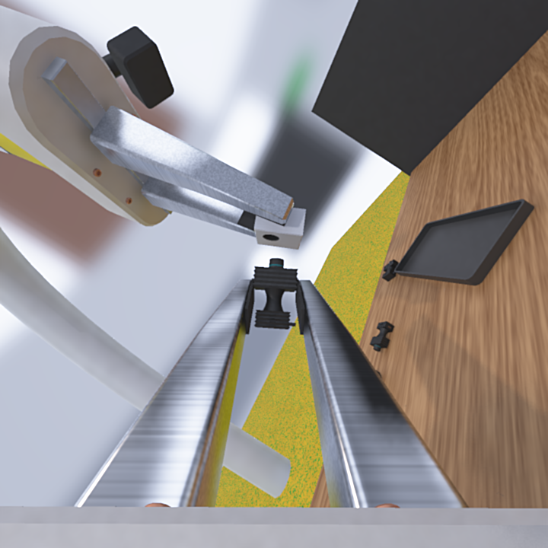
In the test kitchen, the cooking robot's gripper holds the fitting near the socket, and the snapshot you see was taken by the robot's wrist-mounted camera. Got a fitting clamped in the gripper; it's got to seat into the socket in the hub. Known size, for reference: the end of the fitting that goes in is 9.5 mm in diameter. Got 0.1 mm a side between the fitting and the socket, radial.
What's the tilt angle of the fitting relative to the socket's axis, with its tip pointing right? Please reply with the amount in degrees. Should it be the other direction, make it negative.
-4

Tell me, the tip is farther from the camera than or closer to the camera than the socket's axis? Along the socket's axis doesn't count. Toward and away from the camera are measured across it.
closer
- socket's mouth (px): (271, 237)
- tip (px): (276, 259)
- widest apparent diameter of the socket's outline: 15 px
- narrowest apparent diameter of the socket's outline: 5 px
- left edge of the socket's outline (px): (263, 236)
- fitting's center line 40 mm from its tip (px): (272, 325)
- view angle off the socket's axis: 69 degrees
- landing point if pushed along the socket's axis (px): (280, 237)
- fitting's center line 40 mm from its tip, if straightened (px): (267, 324)
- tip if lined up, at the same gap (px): (267, 259)
